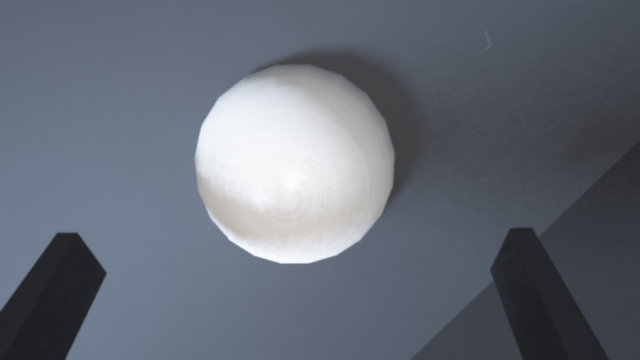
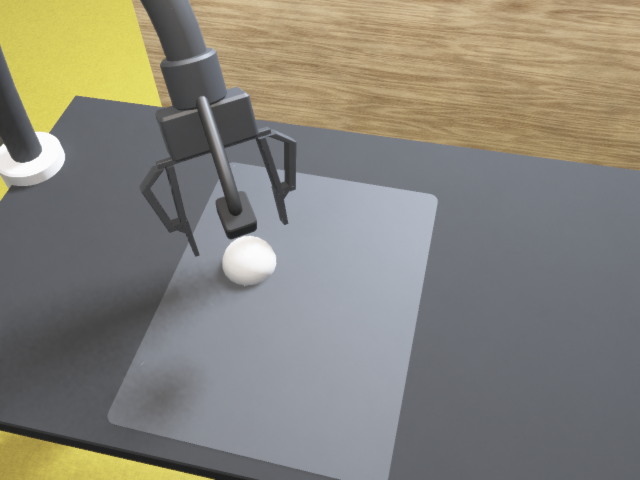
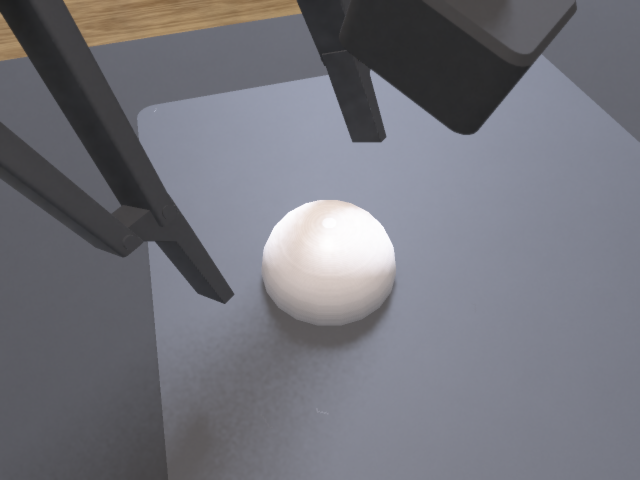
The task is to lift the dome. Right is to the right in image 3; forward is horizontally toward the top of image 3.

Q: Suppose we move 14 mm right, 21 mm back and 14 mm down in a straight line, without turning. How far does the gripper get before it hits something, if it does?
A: All the way
